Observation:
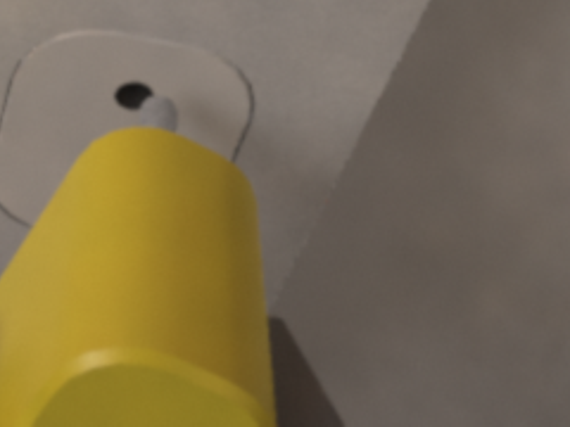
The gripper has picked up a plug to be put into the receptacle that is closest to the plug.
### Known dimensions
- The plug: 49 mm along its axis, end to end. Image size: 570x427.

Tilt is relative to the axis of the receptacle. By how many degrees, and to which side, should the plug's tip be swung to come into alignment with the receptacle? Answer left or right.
3 degrees, left
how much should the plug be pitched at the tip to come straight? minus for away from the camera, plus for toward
+12°
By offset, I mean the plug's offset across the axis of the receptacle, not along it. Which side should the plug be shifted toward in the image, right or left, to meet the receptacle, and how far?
Left, 0.7 mm
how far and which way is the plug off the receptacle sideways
0.7 mm right
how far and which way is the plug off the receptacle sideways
0.7 mm right
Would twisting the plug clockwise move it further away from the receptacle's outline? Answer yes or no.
Yes
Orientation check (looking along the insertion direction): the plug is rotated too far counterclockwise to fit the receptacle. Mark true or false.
False
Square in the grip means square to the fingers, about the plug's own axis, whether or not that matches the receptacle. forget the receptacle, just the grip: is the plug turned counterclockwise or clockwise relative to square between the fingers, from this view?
clockwise
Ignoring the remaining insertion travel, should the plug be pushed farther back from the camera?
Yes.
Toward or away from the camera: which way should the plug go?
Away from the camera
